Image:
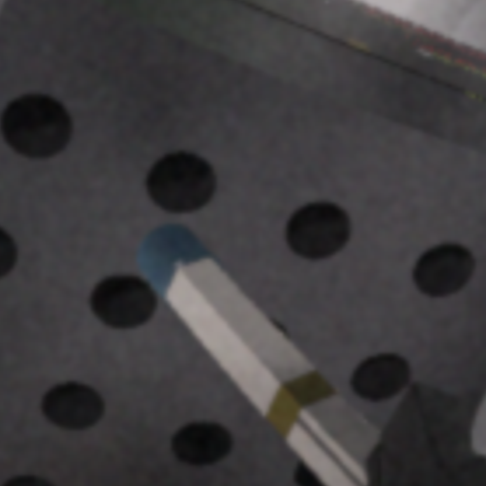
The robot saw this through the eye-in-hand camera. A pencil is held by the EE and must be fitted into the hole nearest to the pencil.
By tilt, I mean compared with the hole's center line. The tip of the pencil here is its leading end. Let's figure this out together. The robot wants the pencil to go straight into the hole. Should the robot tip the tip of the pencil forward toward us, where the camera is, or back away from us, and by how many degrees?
Back away from us, 6 degrees.
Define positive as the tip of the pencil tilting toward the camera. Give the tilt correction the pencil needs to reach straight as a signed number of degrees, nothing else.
-6
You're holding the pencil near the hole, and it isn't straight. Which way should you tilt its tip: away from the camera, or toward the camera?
away
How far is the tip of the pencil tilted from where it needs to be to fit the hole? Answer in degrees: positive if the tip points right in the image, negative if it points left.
-20°
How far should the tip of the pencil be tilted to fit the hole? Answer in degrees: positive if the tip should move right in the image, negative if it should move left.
+20°
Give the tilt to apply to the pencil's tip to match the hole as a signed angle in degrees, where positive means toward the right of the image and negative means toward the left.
+20°
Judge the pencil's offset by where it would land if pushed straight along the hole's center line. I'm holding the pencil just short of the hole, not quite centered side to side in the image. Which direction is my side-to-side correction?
Rightward.
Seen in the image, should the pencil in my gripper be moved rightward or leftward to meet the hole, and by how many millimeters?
Rightward, 4 mm
